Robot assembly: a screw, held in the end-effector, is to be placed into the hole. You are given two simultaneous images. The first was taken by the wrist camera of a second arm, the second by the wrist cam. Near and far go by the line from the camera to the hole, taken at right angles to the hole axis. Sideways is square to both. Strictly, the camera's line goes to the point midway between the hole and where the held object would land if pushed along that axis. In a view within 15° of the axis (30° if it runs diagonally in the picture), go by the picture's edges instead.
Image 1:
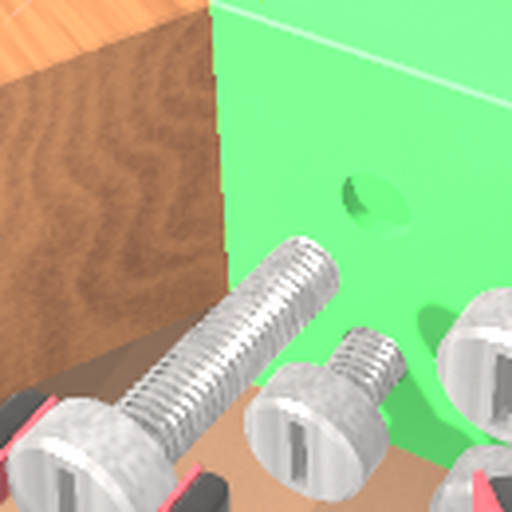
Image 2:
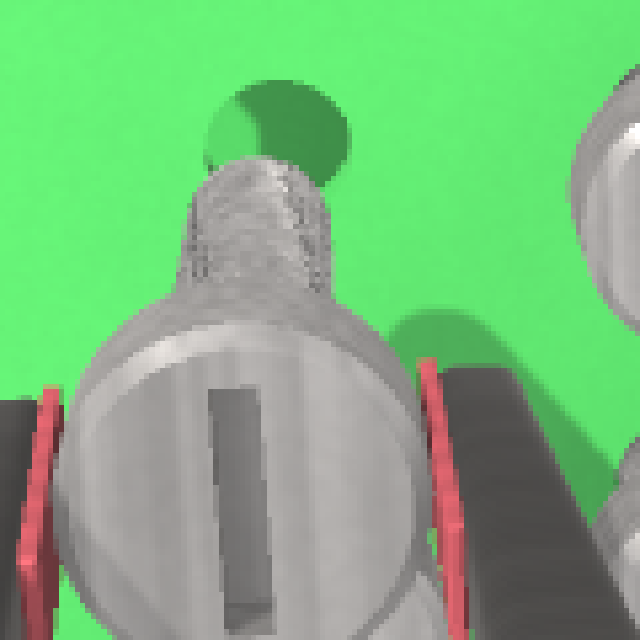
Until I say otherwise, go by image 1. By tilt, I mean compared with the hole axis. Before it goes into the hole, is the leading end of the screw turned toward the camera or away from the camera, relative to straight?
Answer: away
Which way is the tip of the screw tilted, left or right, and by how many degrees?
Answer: Right, 4 degrees
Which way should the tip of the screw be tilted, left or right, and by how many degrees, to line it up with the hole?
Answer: Left, 4 degrees
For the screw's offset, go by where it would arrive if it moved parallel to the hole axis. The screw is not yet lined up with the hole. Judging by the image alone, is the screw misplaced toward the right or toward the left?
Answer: Toward the left
